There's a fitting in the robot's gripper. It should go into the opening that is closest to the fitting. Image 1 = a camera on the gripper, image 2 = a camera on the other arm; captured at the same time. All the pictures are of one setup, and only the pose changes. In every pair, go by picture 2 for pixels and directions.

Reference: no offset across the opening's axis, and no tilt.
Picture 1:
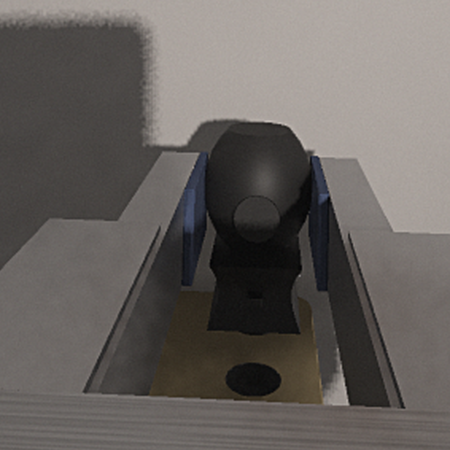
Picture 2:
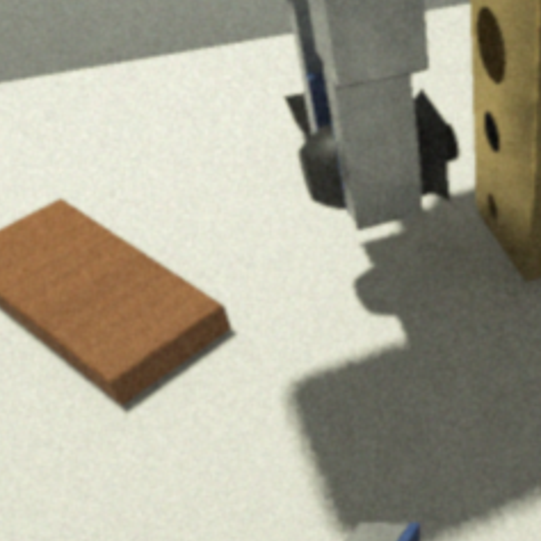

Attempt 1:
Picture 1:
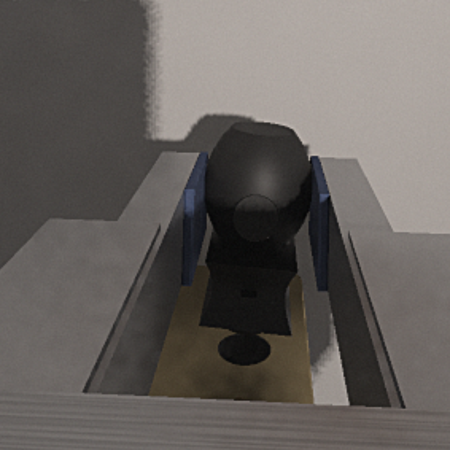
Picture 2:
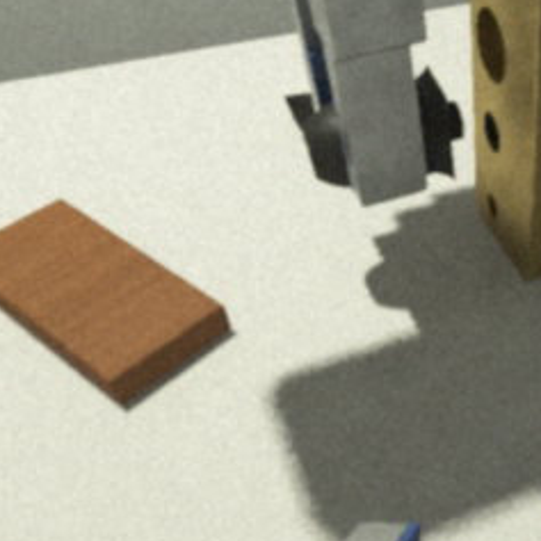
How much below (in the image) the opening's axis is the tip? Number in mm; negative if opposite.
-6
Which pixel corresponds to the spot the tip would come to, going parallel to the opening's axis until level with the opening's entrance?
(491, 112)

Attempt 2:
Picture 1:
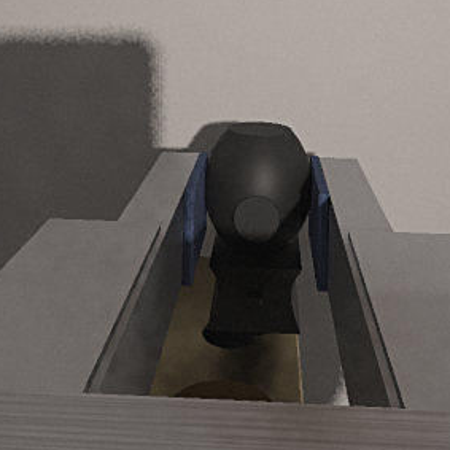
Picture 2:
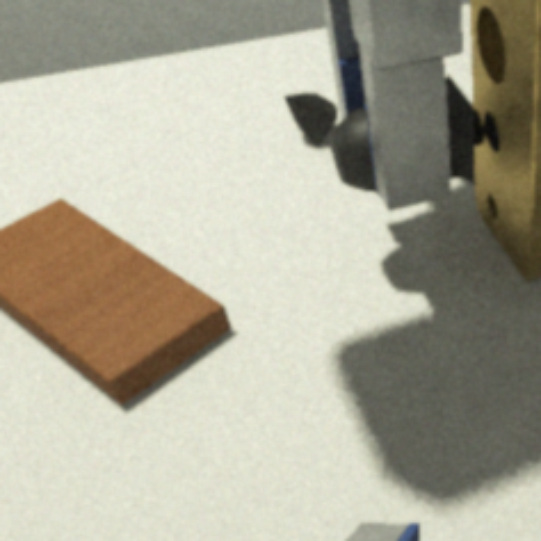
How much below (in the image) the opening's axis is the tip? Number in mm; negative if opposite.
-3
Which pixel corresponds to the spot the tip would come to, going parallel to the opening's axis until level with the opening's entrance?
(484, 124)
